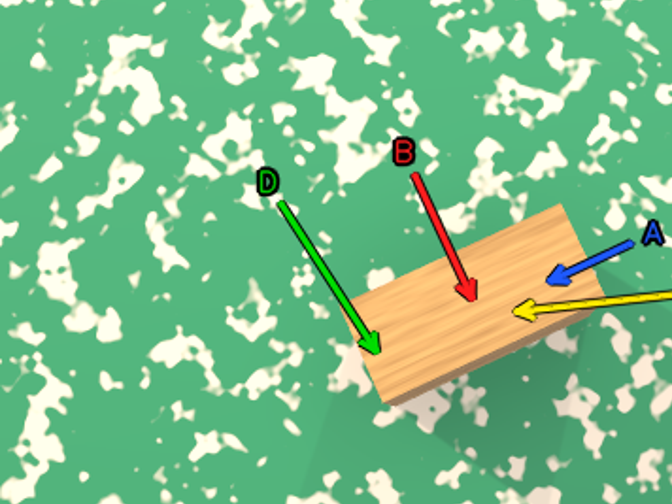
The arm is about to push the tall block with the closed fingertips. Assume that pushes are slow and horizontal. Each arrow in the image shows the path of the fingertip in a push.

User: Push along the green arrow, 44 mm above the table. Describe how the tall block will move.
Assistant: It slides, and turns counterclockwise by about 45° (seen from above).

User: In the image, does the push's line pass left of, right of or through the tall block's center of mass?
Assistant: Left of it

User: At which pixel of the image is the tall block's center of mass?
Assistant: (472, 311)

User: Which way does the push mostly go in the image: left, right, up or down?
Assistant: down
